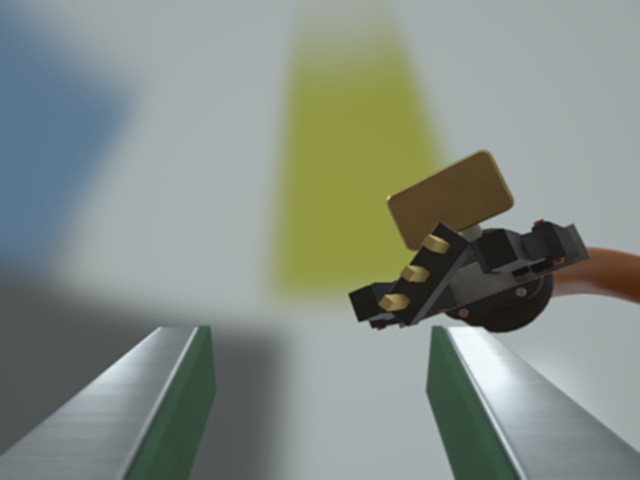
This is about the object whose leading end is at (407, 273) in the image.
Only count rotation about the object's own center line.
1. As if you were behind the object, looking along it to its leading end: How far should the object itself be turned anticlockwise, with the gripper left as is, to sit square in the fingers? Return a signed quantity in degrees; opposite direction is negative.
31

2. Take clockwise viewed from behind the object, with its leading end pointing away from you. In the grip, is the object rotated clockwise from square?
yes

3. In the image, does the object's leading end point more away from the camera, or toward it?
toward
